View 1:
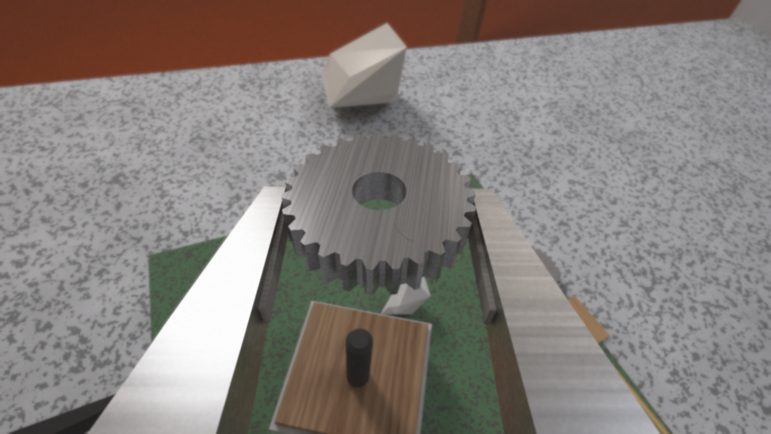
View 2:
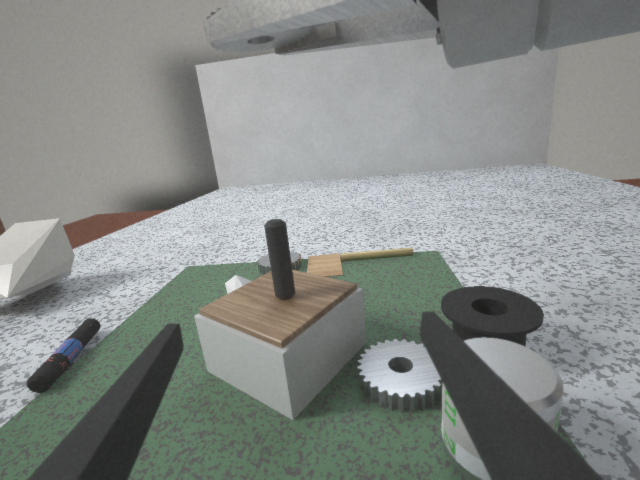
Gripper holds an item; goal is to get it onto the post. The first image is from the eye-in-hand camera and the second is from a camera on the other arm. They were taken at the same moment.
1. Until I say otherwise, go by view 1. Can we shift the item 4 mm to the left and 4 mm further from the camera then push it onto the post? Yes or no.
No. Swing the item's top 2° to the right, pivoting on its bottom. Then make that move, and slide it straight on.

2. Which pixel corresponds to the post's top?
[359, 339]

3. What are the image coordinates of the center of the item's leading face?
[378, 217]

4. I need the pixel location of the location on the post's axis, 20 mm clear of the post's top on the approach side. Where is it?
[360, 317]

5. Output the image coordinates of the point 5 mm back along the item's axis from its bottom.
[379, 203]

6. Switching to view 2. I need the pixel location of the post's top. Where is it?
[274, 220]

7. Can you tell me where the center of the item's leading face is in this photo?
[261, 40]

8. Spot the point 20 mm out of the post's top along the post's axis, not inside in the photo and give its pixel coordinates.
[269, 182]

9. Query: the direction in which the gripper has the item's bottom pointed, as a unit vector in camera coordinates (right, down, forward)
[0.15, 0.93, 0.33]

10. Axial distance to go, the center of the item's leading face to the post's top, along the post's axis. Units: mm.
84 mm

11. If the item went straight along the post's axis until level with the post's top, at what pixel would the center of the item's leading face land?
[285, 219]

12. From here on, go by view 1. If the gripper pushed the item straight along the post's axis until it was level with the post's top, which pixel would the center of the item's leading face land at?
[367, 350]

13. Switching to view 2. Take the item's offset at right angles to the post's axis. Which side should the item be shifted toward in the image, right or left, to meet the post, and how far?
Left, 6 mm

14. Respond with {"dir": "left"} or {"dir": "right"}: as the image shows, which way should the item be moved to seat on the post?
{"dir": "left"}
